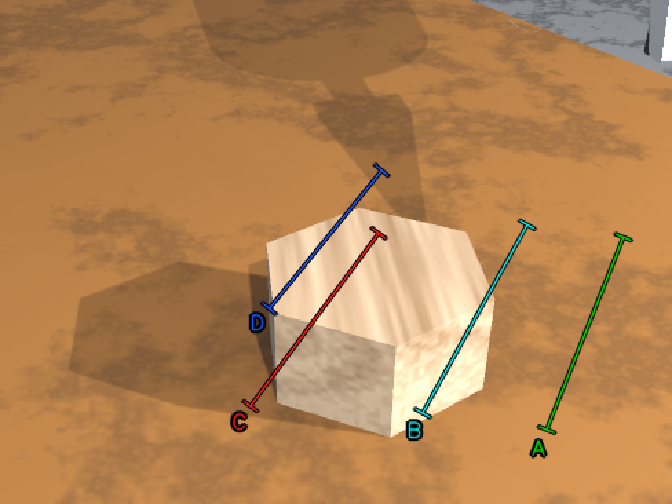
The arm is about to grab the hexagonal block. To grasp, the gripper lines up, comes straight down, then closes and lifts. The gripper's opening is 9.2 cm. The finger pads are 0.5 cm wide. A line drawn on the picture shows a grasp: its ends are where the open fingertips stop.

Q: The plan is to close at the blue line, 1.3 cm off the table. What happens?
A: A finger hits the hexagonal block on the way in.
